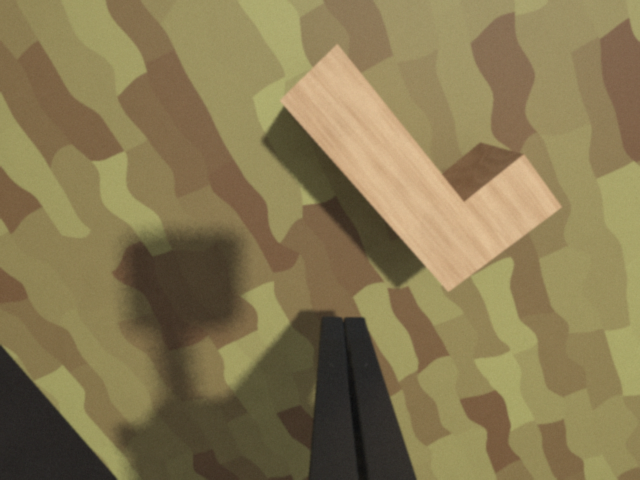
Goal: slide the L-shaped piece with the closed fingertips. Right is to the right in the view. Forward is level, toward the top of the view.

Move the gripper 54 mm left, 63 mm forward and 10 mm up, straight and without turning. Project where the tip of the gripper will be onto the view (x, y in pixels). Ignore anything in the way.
(150, 161)

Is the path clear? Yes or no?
Yes
